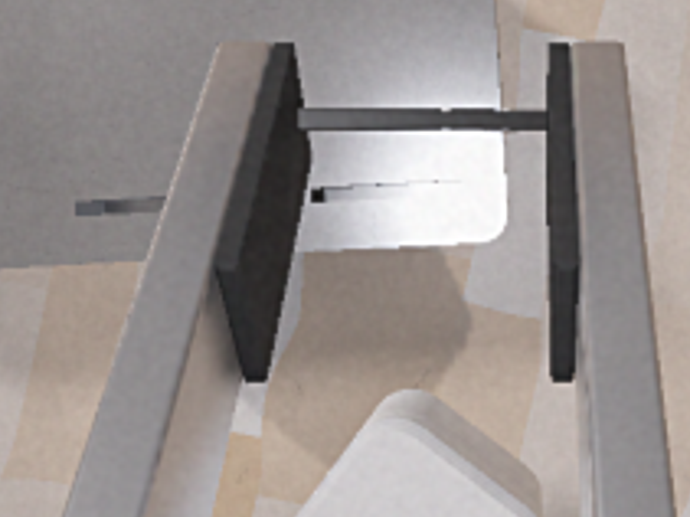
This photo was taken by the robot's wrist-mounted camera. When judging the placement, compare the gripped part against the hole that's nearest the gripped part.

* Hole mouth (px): (386, 191)
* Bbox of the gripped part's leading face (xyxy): [315, 113, 512, 131]
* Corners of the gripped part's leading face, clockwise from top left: (315, 113), (512, 114), (511, 131), (315, 130)
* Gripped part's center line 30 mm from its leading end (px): (424, 119)
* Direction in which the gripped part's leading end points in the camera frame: [-0.13, 0.00, 0.99]
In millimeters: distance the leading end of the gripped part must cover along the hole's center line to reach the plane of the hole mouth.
Unclear when looking along the axis: probably 35 to 55 mm. A look from the side would settle it.
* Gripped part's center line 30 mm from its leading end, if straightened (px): (384, 100)
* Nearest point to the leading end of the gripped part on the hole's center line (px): (343, 186)
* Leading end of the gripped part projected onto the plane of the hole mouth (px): (441, 142)
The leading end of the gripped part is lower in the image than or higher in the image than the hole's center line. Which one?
Higher
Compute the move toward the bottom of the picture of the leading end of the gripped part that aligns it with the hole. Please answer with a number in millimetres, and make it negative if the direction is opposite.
+7.8
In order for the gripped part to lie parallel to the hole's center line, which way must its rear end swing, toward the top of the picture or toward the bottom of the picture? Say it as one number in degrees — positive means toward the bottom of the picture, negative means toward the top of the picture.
-3
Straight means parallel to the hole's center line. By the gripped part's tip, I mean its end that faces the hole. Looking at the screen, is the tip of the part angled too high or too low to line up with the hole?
Too high
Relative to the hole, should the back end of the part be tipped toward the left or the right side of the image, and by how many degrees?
Toward the left side, 7 degrees
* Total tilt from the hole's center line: 8°
